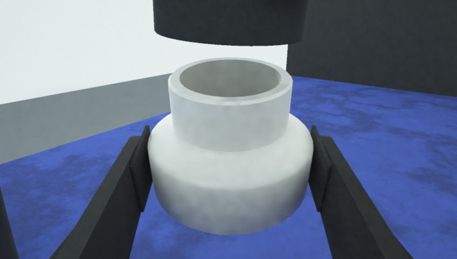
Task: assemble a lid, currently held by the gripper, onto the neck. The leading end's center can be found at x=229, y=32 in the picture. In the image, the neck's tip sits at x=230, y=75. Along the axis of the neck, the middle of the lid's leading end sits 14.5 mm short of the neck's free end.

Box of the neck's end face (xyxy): [170, 57, 290, 101]
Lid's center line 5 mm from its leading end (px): x=230, y=16
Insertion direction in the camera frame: [0.00, 0.86, 0.51]
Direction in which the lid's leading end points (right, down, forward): [-0.05, 0.91, 0.42]
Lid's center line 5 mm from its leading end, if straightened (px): x=229, y=16
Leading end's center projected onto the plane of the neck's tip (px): x=229, y=75

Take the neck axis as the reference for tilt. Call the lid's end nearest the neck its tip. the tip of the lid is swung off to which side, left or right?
left

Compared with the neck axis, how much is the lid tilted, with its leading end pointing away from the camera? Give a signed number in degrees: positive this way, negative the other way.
-6

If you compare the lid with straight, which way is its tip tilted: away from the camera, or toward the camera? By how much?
Toward the camera, 6 degrees

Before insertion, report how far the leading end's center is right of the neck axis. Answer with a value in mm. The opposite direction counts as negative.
-0.3

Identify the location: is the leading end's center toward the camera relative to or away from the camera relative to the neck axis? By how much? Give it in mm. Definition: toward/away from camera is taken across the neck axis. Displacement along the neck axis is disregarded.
Away, 0.2 mm
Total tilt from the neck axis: 7 degrees
